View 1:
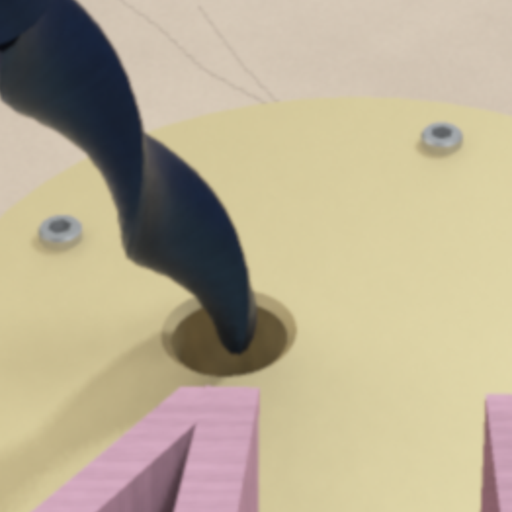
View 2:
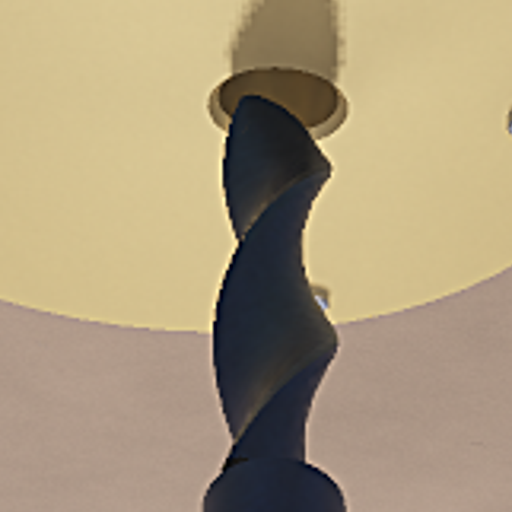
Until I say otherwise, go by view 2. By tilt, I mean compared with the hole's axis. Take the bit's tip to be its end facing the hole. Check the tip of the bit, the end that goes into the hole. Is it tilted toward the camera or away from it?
Away from it
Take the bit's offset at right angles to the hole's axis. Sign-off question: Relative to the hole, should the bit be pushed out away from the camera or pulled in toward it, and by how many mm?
In toward the camera, 1.1 mm
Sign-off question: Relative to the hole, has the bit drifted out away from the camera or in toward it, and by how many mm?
Out away from the camera, 1.1 mm
